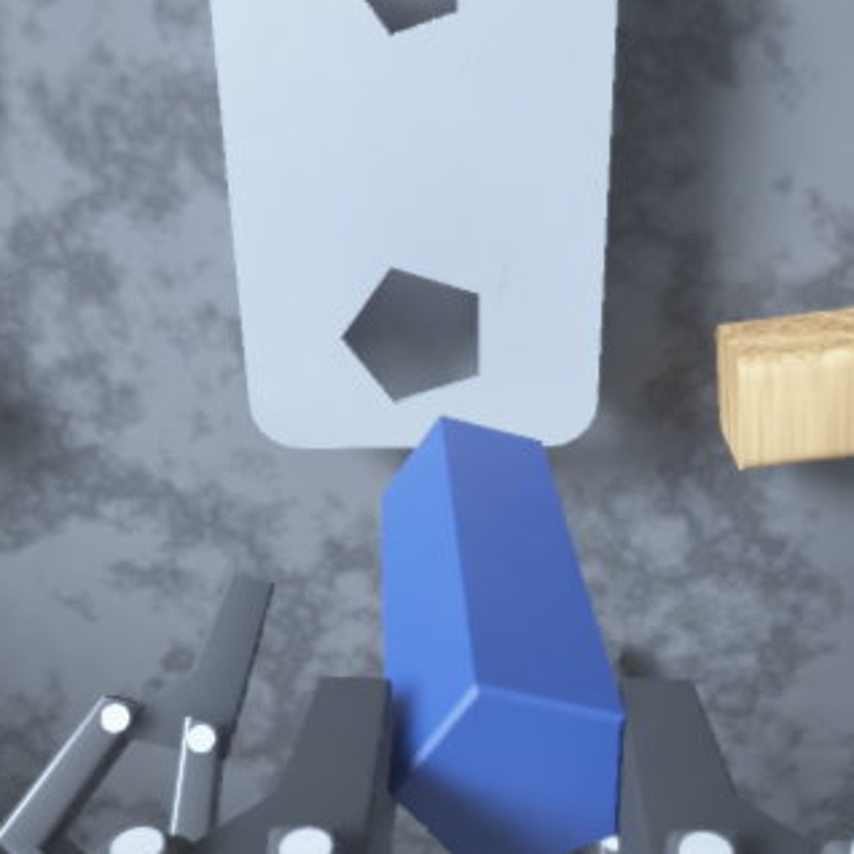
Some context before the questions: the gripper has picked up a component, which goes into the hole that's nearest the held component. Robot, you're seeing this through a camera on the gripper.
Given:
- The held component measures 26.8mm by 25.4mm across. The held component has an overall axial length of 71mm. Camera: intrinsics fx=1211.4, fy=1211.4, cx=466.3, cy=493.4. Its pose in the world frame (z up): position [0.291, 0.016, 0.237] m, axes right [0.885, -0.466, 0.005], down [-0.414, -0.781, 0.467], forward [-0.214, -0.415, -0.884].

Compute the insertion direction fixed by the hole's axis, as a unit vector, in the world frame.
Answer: [0.00, 0.00, -1.00]

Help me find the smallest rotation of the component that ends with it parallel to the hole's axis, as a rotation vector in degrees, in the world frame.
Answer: [-1, -4, 0]

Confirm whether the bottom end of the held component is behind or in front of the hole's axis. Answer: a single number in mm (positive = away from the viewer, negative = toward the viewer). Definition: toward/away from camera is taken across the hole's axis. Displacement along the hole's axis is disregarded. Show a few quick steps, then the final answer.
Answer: Tip at (469, 489), hole at (416, 337)
Gap along the axis ≈ 41.1 mm
Pushed straight in, it lands at (467, 388)
Its miss has a component of 49.1 px away from the viewer
Scale that way ≈ 4.99 px/mm
Offset = 49.1 / 4.99 = 9.8 mm
Answer: 9.8

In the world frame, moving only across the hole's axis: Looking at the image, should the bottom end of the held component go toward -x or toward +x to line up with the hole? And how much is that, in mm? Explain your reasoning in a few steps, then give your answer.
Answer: Move to the right ≈ -9.9 mm, along [0.86, -0.50, 0.00]
Move away from the viewer ≈ -9.8 mm, along [-0.50, -0.86, 0.00]
x: -9.9 × 0.86 + -9.8 × -0.5 = -3.6 mm
Answer: -x, 3.6 mm
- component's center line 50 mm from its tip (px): (499, 672)
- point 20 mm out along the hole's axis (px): (413, 378)
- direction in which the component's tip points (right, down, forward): [-0.07, -0.45, 0.89]
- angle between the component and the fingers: 6°
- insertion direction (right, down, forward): [0.00, -0.47, 0.88]
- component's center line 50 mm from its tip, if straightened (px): (472, 678)
